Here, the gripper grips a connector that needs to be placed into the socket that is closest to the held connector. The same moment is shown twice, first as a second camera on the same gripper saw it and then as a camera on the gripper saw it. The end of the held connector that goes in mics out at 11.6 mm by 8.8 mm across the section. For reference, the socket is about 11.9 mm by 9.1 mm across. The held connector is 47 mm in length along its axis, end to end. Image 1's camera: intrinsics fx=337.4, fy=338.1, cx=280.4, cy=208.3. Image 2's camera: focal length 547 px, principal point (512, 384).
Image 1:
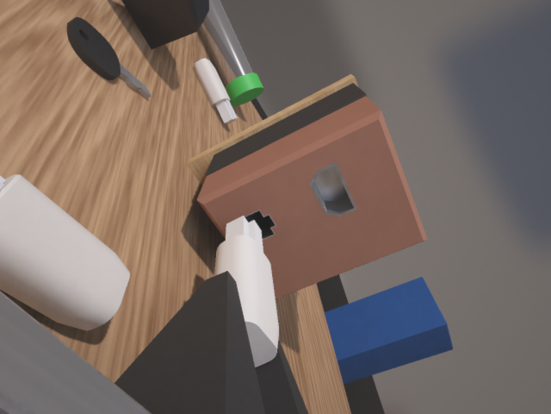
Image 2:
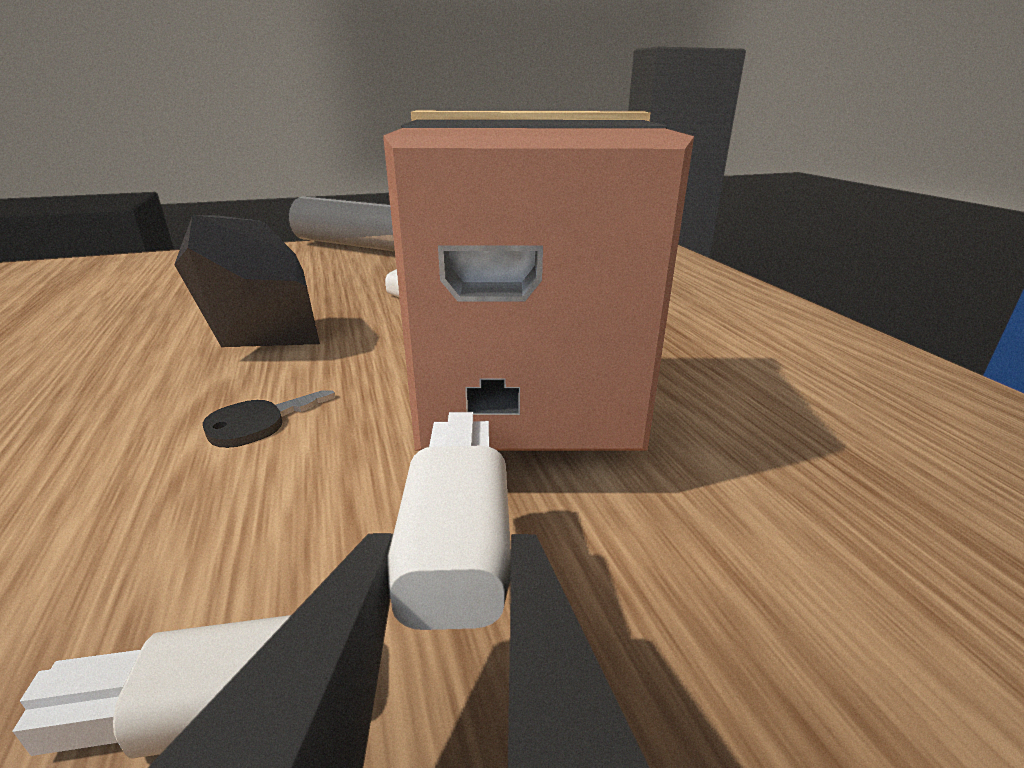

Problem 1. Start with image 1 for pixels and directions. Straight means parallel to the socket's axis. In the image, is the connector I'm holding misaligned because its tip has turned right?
No
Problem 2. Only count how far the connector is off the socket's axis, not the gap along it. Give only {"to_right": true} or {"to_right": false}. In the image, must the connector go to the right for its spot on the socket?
{"to_right": true}
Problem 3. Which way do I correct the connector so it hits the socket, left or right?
right
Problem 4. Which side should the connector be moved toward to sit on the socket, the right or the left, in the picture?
right
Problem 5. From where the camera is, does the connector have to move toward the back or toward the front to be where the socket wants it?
back
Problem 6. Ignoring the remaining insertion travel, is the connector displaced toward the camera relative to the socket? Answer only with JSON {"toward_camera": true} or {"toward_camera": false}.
{"toward_camera": true}
